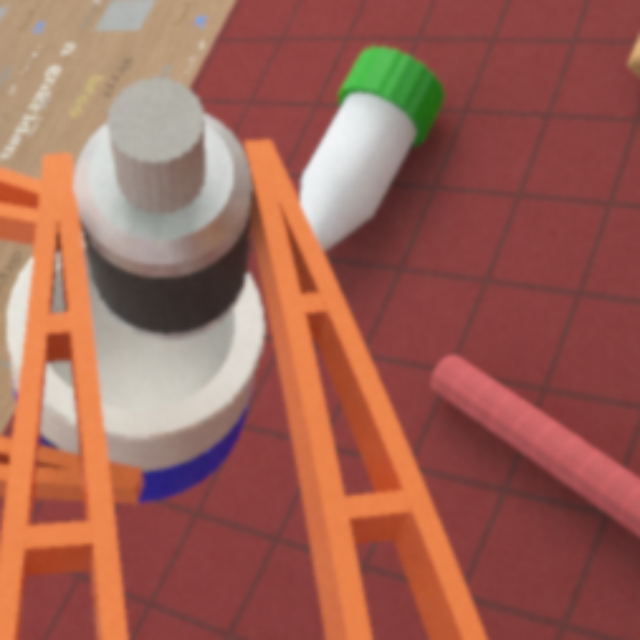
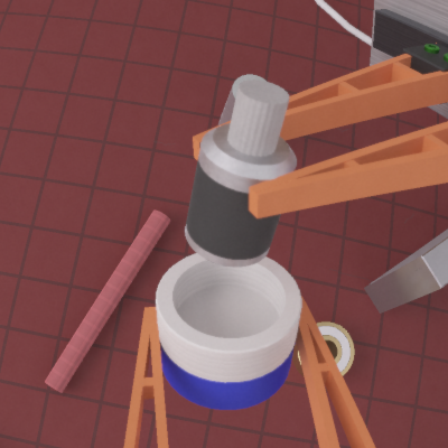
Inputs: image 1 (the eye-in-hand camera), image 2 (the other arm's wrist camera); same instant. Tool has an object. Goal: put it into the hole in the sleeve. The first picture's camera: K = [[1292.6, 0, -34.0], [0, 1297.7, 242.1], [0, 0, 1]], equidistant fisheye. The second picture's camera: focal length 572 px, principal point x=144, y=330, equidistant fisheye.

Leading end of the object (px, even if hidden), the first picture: x=170, y=273
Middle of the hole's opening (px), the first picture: x=135, y=319
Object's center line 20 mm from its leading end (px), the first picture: x=164, y=205
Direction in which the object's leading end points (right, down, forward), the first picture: [0.18, 0.41, 0.89]
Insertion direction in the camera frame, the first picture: [0.08, 0.54, 0.84]
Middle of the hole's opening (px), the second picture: x=229, y=295
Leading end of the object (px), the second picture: x=226, y=242
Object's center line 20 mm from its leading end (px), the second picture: x=243, y=173
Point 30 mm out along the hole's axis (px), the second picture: x=233, y=194
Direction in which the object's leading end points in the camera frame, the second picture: [-0.09, 0.63, 0.77]
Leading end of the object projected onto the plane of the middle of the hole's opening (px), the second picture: x=224, y=283
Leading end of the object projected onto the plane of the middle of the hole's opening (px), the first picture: x=165, y=323
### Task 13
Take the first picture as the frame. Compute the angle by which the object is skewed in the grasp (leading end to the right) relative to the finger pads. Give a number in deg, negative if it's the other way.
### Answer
8
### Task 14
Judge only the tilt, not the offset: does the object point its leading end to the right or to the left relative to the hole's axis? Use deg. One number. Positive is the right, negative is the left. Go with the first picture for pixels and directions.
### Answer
4
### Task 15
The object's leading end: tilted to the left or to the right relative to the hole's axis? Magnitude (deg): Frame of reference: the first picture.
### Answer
4° right
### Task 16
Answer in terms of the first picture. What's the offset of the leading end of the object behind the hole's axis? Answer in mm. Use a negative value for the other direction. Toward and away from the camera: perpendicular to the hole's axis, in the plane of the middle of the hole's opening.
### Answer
-0.2
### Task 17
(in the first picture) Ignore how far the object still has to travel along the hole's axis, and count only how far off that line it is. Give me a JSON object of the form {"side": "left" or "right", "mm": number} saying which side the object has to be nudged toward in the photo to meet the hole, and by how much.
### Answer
{"side": "left", "mm": 4.2}
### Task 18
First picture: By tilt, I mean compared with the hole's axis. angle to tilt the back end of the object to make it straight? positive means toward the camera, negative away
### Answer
-9°
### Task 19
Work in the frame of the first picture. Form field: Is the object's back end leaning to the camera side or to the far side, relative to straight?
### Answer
The back end leans 9° to the camera side.
